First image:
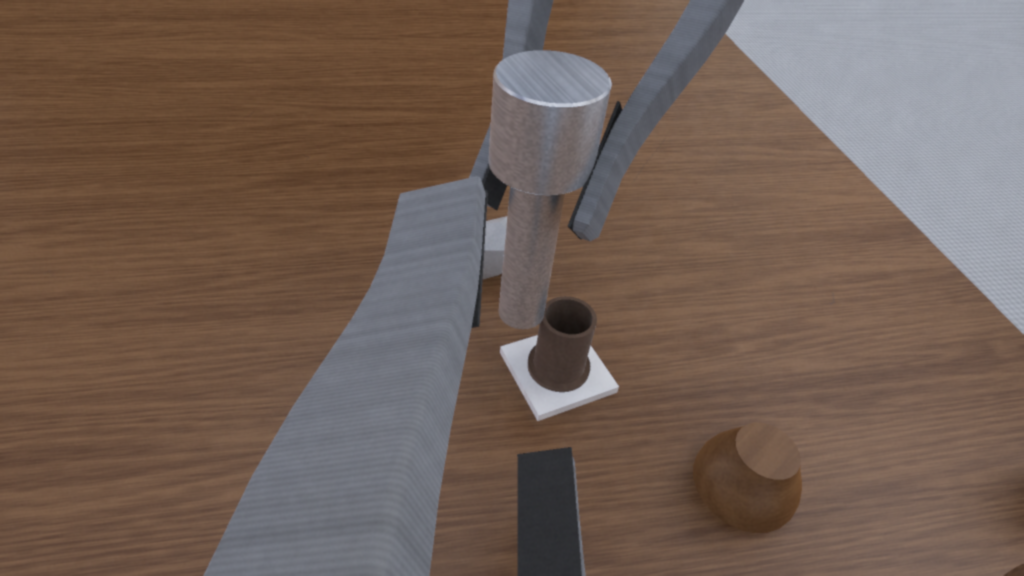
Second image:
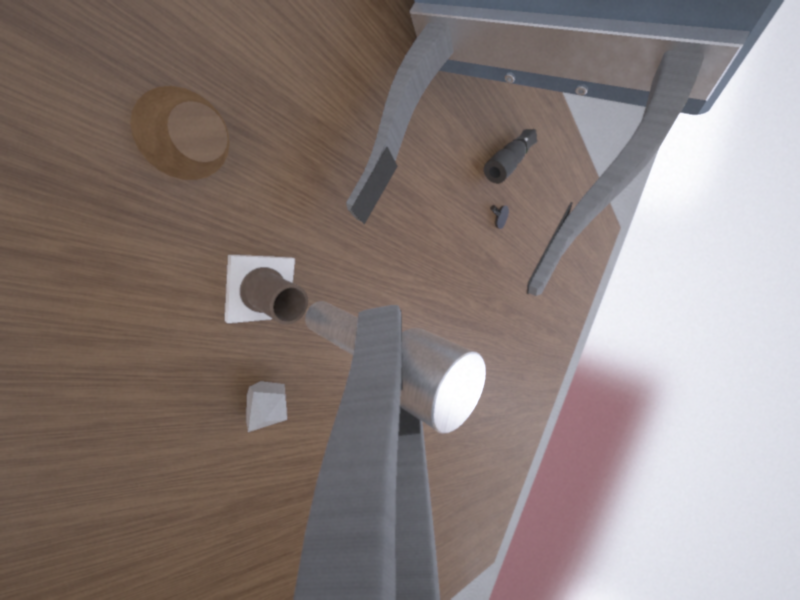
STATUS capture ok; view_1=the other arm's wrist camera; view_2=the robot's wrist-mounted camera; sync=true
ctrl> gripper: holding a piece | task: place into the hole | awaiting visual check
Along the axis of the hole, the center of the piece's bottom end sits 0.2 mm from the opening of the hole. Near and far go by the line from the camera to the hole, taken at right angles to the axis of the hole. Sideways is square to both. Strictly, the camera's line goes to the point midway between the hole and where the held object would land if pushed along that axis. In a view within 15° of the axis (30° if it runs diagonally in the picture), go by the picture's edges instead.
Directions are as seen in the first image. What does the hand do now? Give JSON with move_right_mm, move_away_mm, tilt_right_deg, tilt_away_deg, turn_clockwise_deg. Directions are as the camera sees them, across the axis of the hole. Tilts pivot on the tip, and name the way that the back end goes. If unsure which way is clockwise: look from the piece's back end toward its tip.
{"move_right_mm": 14.8, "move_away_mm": 3.2, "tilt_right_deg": 0, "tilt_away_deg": 0, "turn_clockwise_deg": 0}
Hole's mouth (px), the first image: (569, 316)
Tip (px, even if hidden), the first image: (520, 315)
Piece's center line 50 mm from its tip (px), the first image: (538, 181)
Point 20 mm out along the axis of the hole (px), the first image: (578, 270)
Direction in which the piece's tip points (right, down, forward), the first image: [-0.07, 0.70, 0.71]
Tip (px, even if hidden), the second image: (317, 315)
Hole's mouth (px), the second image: (289, 304)
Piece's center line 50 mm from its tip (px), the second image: (395, 357)
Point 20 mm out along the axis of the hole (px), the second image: (316, 319)
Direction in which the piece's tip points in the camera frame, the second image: [-0.68, -0.27, 0.68]
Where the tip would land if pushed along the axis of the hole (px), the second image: (317, 315)
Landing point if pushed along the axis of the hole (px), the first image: (520, 315)
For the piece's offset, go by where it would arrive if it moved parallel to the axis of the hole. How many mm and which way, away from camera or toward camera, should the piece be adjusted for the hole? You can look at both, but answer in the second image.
15.0 mm toward the camera.
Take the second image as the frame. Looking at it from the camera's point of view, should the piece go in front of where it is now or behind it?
front
